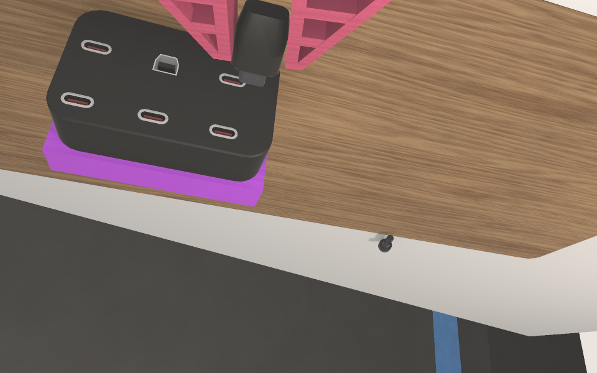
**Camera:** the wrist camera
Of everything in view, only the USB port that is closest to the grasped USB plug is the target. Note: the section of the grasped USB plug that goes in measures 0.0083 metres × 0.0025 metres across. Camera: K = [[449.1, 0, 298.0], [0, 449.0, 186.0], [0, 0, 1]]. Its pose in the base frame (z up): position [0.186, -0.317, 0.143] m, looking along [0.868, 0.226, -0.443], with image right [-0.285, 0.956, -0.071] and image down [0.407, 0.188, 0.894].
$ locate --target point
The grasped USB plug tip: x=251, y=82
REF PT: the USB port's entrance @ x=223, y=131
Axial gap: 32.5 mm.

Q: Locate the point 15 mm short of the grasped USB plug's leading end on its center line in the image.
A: x=259, y=45
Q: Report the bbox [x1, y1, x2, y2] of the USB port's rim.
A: [212, 126, 234, 136]
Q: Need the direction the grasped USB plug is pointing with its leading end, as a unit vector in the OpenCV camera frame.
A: [-0.24, 0.53, 0.81]
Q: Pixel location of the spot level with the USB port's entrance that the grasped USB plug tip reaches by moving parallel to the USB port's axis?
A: x=234, y=134
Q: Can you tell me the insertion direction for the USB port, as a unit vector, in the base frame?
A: [1.00, 0.00, 0.00]
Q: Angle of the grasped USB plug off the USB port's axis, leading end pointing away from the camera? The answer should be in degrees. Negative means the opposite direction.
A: -7
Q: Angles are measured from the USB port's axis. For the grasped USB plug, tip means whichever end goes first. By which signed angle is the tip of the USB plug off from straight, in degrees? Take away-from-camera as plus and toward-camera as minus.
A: -7°
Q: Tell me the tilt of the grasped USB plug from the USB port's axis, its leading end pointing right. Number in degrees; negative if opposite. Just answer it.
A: 4
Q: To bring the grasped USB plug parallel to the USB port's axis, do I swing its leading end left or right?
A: left
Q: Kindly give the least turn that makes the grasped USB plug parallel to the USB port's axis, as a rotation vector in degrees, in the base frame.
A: [0, 8, -3]
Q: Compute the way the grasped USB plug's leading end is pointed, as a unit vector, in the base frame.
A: [0.99, 0.05, 0.13]
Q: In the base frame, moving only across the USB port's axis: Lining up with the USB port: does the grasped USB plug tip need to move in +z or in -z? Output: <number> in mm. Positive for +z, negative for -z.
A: 0
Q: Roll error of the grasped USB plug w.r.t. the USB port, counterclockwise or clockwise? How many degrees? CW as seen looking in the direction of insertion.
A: clockwise, 1°
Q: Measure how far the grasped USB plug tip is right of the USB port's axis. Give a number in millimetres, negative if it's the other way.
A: 4
